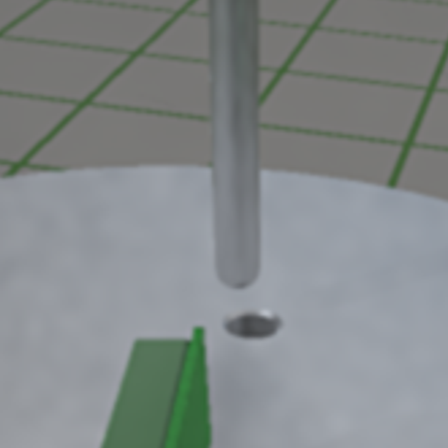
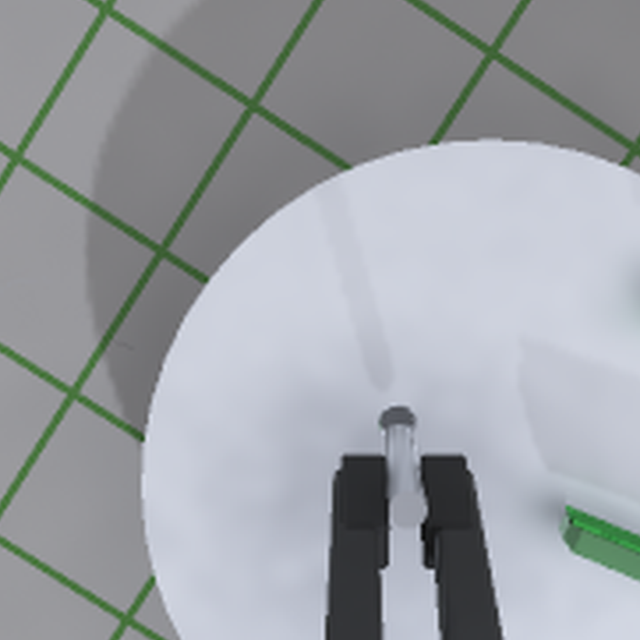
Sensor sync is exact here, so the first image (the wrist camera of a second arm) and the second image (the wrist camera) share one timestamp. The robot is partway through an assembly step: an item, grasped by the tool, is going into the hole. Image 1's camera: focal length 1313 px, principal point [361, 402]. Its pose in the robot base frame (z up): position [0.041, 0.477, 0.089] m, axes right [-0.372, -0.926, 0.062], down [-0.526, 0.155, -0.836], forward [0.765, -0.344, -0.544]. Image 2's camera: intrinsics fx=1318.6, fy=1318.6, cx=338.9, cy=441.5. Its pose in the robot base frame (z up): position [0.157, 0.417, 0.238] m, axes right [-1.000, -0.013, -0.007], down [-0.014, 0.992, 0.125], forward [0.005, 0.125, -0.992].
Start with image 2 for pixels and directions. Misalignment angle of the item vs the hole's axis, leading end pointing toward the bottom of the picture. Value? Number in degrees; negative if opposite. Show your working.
Leading end at [398, 435]
50 mm back along its center line: [405, 492]
If it were straight, that would be at [413, 484]
The difference has a component of 7.8 px toward the bottom of the picture
At about 8.04 px/mm, that's 7.8 / 8.04 = 1.0 mm
Its rear end leans asin(1.0 / 50) = 1° that way, so its leading end points toward the top of the picture
Answer: -1
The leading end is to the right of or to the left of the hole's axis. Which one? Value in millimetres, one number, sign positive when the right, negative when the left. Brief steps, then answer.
Leading end at [398, 435], hole at [397, 422]
Gap along the axis ≈ 4.5 mm
Pushed straight in, it lands at [397, 432]
Its miss has a component of 0.1 px to the left
Scale that way ≈ 6.11 px/mm
Offset = 0.1 / 6.11 = 0.0 mm
Answer: 0.0
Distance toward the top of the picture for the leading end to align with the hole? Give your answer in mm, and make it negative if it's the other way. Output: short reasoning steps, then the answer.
Leading end at [398, 435], hole at [397, 422]
Gap along the axis ≈ 4.5 mm
Pushed straight in, it lands at [397, 432]
Its miss has a component of 9.8 px toward the bottom of the picture
Scale that way ≈ 6.07 px/mm
Offset = 9.8 / 6.07 = 1.6 mm
Answer: +1.6
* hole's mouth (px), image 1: [252, 323]
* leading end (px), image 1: [237, 286]
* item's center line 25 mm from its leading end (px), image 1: [233, 33]
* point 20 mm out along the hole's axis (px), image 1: [256, 134]
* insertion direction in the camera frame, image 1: [-0.06, 0.84, 0.54]
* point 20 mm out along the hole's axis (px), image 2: [402, 437]
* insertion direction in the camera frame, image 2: [0.01, -0.13, 0.99]
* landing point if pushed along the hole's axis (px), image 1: [237, 325]
